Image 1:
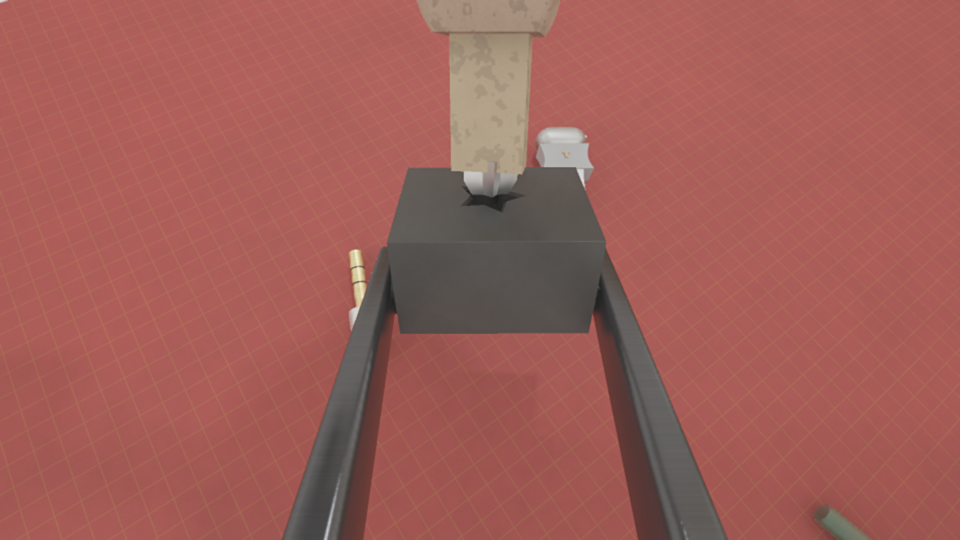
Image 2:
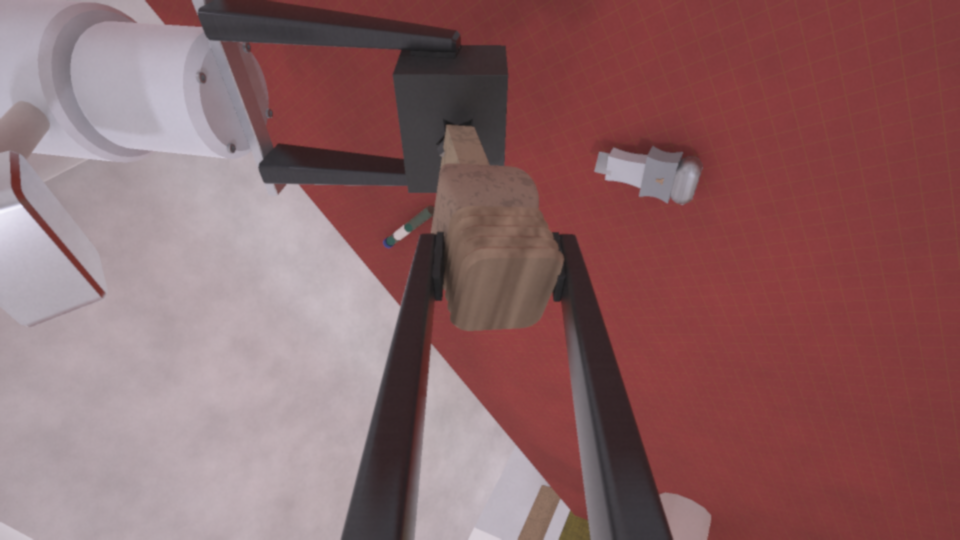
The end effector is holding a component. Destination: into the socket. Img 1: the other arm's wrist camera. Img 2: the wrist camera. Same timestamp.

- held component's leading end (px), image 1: (489, 192)
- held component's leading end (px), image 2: (454, 139)

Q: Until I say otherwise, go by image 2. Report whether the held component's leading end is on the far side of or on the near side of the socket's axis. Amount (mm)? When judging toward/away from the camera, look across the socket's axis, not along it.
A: 0.1 mm to the near side
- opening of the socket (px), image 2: (458, 137)
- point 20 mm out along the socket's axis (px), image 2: (456, 163)
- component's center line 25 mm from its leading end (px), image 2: (465, 172)
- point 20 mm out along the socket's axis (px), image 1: (491, 127)
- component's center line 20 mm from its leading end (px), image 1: (490, 118)

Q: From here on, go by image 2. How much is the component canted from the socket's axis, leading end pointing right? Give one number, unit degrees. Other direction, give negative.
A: -12
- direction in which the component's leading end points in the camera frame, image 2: [-0.21, -0.70, 0.68]
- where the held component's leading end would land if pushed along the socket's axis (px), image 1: (489, 198)

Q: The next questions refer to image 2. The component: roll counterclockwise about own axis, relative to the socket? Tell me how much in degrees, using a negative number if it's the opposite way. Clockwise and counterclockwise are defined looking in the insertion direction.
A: -11

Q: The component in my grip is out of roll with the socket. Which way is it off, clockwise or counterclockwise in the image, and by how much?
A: Clockwise, by 11°.
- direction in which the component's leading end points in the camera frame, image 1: [-0.01, 0.91, 0.41]
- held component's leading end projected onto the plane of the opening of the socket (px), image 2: (454, 136)
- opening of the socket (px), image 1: (490, 195)

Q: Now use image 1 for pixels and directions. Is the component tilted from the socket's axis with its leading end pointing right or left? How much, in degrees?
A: 0°
